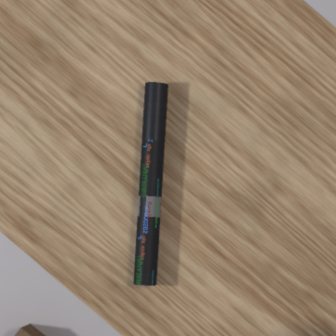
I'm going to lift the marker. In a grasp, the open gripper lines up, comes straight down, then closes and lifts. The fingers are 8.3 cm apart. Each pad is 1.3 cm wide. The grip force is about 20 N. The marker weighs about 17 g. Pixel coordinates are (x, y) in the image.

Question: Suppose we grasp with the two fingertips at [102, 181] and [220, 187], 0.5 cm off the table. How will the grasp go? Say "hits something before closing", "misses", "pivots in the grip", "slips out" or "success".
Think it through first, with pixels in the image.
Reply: Way in: clear.
The fingers overlap it by 1.1 cm from their tips.
Width at the pads: 1.5 cm
Once gripped, the pads press on it head-on.
Weight: about 17 g
Center of mass: [150, 183], 0.0 cm horizontally from the middle of where it's gripped
The pads can hold that.
Answer: success
